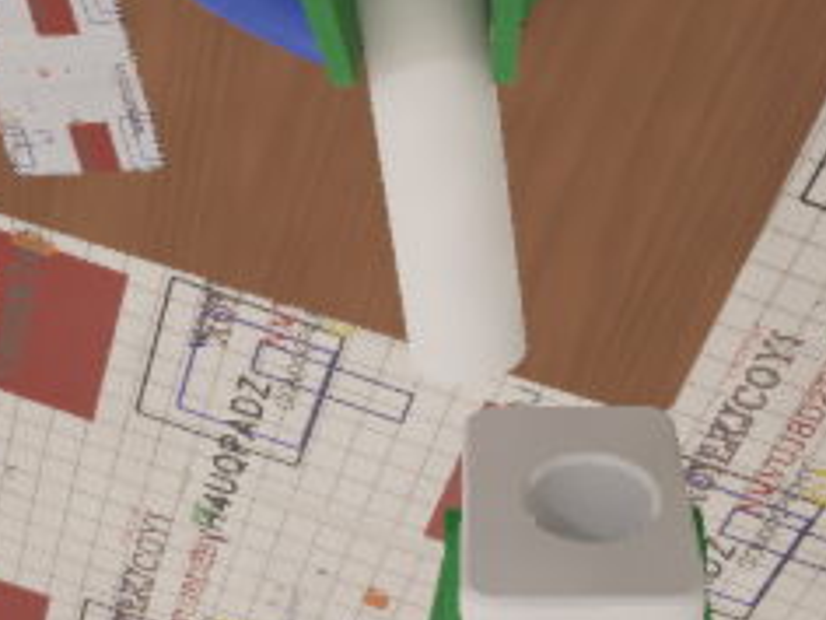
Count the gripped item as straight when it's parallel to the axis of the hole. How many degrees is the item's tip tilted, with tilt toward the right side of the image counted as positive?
6°
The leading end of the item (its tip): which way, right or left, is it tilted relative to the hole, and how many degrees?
Right, 6°
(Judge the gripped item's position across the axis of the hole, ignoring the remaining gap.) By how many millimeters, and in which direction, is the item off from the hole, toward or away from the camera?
3.4 mm toward the camera
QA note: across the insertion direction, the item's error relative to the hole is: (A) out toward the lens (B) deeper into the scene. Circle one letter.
A
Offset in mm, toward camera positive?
3.4 mm
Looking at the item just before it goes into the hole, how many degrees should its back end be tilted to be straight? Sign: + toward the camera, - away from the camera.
+3°
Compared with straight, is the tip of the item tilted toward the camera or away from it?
The tip is tilted 3° toward the camera.
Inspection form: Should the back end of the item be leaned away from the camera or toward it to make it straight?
The back end should be leaned 3° toward the camera.
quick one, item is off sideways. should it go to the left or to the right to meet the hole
to the right
